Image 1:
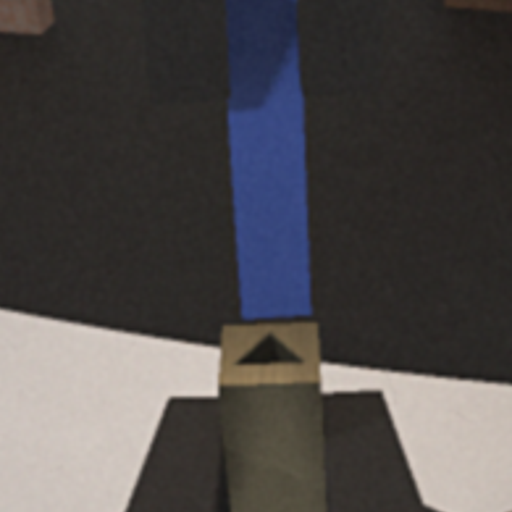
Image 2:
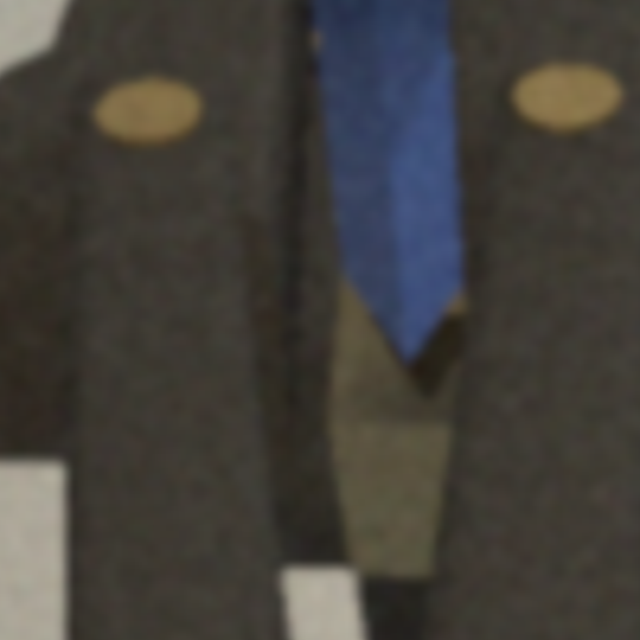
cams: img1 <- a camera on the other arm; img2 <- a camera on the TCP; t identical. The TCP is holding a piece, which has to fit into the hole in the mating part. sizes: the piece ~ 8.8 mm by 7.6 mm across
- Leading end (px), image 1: [275, 307]
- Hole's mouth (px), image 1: [269, 352]
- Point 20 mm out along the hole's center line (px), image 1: [261, 217]
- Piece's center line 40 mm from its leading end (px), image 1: [260, 6]
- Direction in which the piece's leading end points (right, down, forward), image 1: [0.02, 0.95, 0.30]
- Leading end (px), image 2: [407, 302]
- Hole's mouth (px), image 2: [428, 341]
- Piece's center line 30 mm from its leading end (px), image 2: [382, 31]
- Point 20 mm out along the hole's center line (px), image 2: [414, 180]
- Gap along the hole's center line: 6.5 mm
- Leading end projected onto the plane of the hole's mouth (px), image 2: [412, 351]
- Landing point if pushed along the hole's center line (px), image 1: [278, 348]

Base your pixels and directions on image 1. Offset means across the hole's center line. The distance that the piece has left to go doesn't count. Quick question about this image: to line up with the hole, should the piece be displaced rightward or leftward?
It should be displaced leftward.

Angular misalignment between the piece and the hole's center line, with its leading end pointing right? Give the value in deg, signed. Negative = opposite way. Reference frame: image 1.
0
